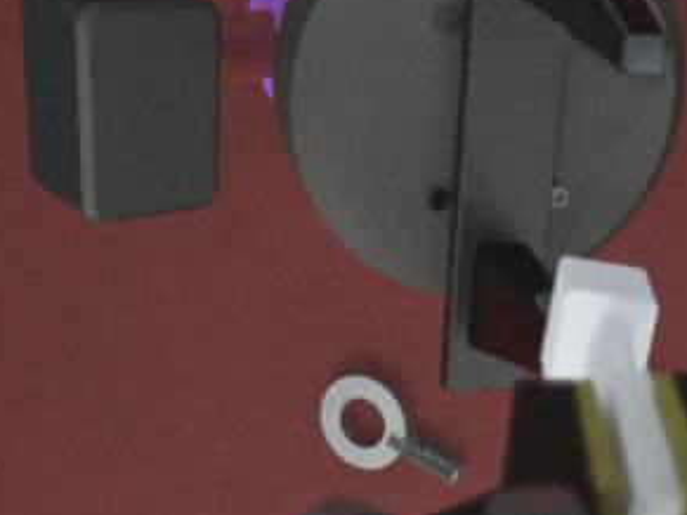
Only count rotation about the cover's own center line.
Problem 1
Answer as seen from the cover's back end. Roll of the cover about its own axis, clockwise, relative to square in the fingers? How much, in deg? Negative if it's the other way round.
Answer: 12
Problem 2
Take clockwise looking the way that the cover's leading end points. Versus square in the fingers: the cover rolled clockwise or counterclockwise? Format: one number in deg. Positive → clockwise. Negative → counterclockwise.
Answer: 12
